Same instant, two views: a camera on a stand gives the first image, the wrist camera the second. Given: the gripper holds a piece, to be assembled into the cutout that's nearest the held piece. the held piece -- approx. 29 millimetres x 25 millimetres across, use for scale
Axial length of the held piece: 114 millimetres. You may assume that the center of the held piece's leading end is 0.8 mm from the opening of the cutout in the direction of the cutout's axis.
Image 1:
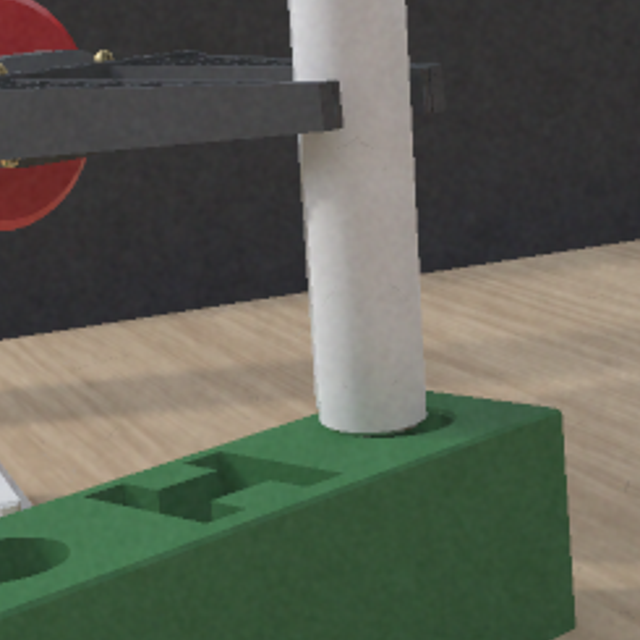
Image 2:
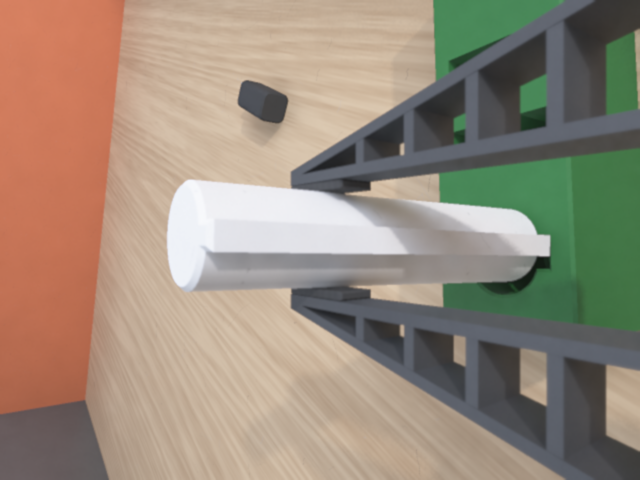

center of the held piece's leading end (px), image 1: [373, 421]
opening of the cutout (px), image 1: [396, 421]
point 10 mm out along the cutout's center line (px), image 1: [393, 380]
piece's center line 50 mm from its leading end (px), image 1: [361, 211]
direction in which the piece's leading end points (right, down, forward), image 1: [0.06, 0.95, 0.29]
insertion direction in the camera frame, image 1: [0.08, 0.97, 0.24]
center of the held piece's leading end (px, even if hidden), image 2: [507, 245]
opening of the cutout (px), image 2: [501, 258]
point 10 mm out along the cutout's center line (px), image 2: [484, 258]
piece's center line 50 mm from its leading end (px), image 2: [399, 242]
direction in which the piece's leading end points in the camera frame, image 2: [0.84, 0.02, 0.54]
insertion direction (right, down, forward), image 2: [0.81, 0.01, 0.59]
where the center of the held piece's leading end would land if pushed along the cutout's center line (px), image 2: [508, 245]
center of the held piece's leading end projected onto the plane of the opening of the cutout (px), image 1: [374, 424]

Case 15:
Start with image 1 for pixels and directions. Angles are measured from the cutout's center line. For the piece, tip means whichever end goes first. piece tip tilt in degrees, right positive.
-2

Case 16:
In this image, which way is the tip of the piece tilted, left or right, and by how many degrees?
Left, 2 degrees

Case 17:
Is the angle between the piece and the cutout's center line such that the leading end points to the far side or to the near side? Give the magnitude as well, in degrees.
far side, 3°

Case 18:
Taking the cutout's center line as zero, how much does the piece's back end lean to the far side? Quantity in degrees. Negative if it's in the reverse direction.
-3

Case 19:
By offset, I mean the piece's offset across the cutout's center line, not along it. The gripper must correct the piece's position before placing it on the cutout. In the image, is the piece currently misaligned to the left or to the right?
To the left

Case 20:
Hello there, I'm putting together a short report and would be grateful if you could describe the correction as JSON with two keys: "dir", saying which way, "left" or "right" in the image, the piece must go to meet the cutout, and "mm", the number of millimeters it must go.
{"dir": "right", "mm": 5.4}

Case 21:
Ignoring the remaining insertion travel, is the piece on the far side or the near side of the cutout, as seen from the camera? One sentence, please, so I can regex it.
It is on the near side.

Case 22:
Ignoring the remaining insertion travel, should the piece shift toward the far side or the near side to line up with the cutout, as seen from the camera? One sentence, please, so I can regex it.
It should shift toward the far side.

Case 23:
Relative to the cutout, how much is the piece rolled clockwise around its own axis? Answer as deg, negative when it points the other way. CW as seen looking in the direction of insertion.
3

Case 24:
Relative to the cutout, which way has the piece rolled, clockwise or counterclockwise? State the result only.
clockwise
